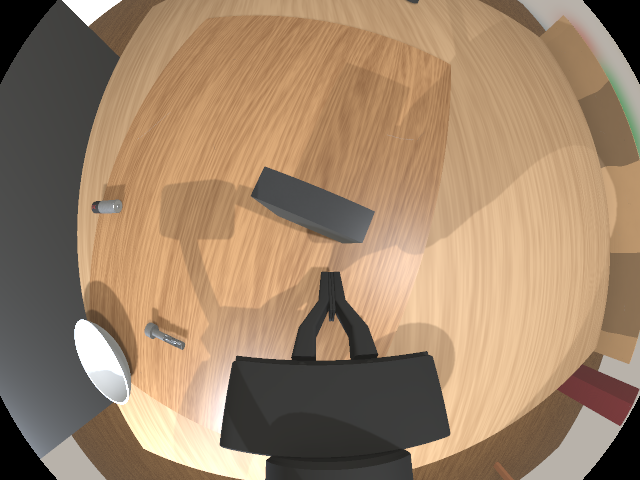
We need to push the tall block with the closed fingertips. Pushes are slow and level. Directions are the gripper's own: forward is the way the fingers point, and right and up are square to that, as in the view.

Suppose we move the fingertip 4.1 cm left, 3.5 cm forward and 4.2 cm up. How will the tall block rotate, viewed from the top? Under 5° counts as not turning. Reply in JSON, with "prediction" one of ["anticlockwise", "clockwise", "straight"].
{"prediction": "clockwise"}

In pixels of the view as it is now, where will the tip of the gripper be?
(274, 203)

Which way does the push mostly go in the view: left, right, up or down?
up

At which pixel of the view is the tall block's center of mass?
(313, 214)

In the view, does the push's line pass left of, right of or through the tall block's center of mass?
Left of it
